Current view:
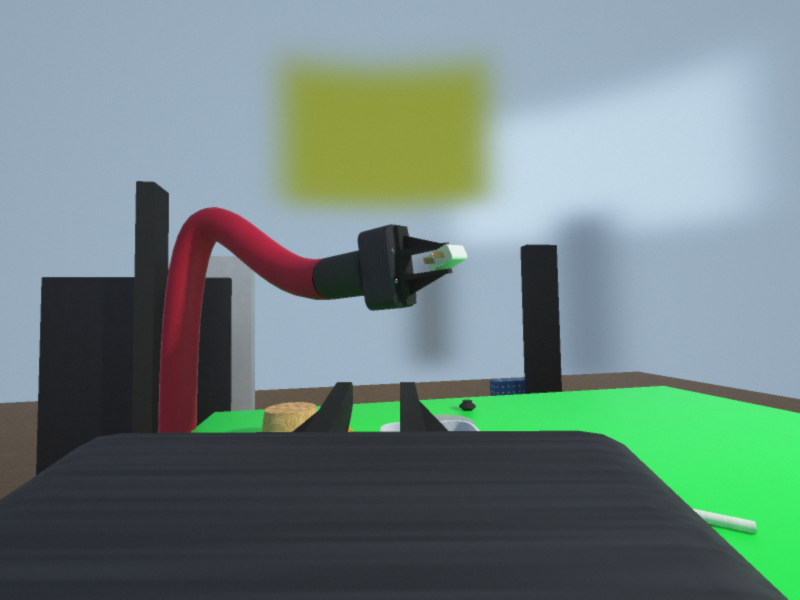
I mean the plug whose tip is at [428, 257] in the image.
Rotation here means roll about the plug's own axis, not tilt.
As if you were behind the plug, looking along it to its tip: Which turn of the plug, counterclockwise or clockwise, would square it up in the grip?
Counterclockwise
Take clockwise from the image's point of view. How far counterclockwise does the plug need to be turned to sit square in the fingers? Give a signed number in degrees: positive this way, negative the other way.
-19
